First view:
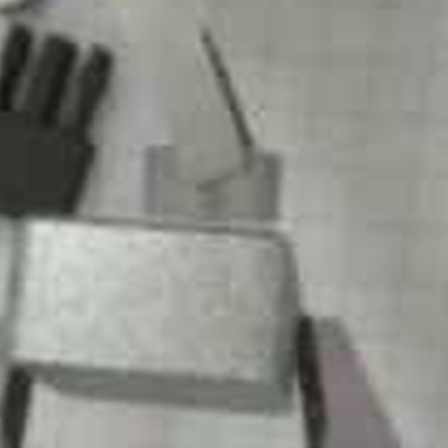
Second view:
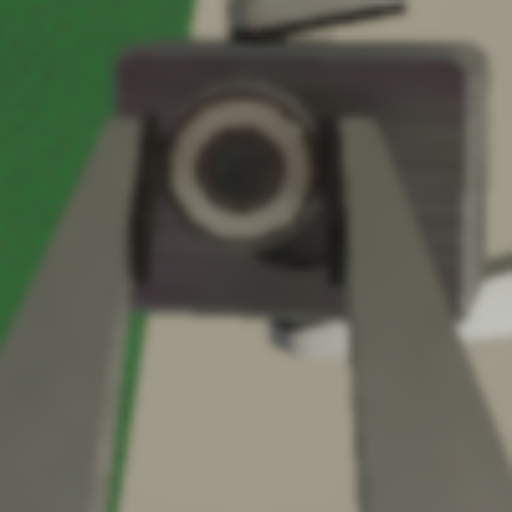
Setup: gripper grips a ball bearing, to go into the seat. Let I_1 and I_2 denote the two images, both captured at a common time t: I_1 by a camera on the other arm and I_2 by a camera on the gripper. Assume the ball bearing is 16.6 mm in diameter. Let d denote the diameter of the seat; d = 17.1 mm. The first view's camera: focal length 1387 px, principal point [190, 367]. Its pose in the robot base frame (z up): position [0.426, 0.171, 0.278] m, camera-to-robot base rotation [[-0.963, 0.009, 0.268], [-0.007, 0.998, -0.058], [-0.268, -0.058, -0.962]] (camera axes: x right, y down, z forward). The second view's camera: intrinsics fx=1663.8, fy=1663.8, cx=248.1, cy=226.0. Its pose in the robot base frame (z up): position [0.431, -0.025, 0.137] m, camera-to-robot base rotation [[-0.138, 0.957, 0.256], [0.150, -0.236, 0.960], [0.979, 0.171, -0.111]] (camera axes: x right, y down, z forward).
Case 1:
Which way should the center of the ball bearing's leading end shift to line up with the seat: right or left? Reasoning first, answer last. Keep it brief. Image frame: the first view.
Leading end at [210, 218], seat at [166, 256]
Gap along the axis ≈ 6.0 mm
Pushed straight in, it lands at [205, 266]
Its miss has a component of 39.7 px right
Scale that way ≈ 8.35 px/mm
Offset = 39.7 / 8.35 = 4.8 mm
Answer: left
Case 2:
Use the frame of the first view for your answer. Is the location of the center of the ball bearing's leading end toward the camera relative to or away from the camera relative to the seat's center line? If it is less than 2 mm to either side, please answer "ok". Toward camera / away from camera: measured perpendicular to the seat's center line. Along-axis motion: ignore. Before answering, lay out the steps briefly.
The first view: leading end at [210, 218], seat at [166, 256]
The second view: leading end at [242, 159], seat at [297, 193]
Let g be the gap along the axis, d the offset away from the first view's camera, and s the offset to the right in the first view
s ≈ 4.8 mm
In the first view it looks 5.1 mm out along the axis: 0.98 g - 0.2 d = 5.1
In the second view it looks 2.7 mm out along the axis: 0.23 g + 0.86 d - 0.46 s = 2.7
Solving: g = 6.0 mm, d = 4.1 mm
Answer: away
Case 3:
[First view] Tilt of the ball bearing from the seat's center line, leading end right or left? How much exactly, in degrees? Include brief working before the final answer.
Leading end at [210, 218]
10 mm back along its center line: [215, 135]
If it were straight, that would be at [218, 139]
The difference has a component of 3.0 px left
At about 8.2 px/mm, that's 3.0 / 8.2 = 0.4 mm
Its back end leans asin(0.4 / 10) = 2° that way, so its leading end points right
Answer: right, 2 degrees
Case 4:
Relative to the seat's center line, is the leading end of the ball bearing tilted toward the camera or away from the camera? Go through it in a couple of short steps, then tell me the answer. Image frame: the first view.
Leading end at [210, 218]
10 mm back along its center line: [215, 135]
If it were straight, that would be at [218, 139]
The difference has a component of 4.6 px toward the camera
At about 2.33 px/mm, that's 4.6 / 2.33 = 2.0 mm
Its back end leans asin(2.0 / 10) = 12° that way, so its leading end points away from the camera
Answer: away
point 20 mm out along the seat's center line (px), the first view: [183, 93]
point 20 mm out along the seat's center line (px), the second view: [257, 220]
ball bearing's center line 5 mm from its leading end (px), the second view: [241, 165]
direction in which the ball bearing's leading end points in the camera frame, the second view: [0.02, -0.17, 0.99]
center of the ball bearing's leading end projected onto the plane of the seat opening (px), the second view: [255, 153]
